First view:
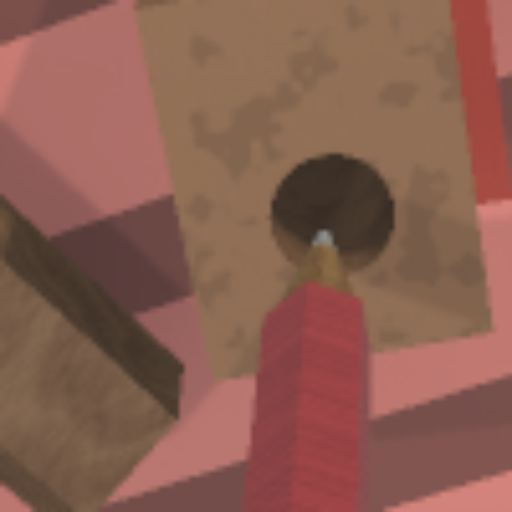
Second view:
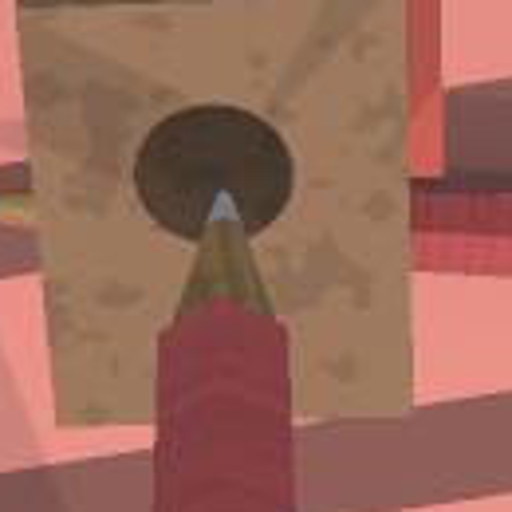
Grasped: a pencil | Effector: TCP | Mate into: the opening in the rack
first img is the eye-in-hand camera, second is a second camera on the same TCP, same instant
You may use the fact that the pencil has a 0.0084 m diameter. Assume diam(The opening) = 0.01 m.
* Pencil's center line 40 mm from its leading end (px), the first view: [309, 466]
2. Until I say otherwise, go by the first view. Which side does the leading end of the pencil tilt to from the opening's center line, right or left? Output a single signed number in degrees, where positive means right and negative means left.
1
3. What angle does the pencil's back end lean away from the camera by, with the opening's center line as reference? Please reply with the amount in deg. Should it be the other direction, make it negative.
1
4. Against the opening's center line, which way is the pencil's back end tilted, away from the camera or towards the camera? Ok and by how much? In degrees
Away, 1°
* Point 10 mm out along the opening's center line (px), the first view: [332, 264]
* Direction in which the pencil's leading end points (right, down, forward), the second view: [-0.02, -0.52, 0.86]
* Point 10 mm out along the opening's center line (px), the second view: [209, 256]
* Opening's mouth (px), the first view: [332, 216]
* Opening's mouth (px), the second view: [213, 175]
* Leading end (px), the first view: [323, 234]
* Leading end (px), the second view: [224, 197]
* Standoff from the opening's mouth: 3.1 mm
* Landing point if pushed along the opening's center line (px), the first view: [323, 220]
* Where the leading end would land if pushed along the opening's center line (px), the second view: [225, 173]
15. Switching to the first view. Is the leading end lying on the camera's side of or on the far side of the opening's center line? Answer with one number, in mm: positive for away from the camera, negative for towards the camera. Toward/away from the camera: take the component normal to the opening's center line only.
0.3
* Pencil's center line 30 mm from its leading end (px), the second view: [225, 470]
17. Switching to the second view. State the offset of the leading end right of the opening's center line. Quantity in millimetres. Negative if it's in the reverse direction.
0.7
